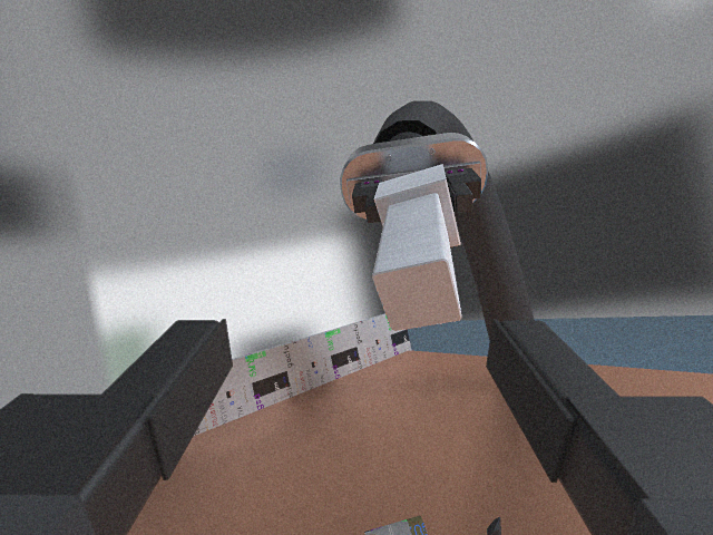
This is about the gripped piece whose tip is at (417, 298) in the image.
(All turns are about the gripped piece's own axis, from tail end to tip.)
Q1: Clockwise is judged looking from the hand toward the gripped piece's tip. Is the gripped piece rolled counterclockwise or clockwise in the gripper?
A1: clockwise
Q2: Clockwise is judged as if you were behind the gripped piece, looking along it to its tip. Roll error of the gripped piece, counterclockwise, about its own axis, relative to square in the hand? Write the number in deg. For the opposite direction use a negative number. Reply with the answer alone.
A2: -10
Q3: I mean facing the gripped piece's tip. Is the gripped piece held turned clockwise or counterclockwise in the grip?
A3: counterclockwise
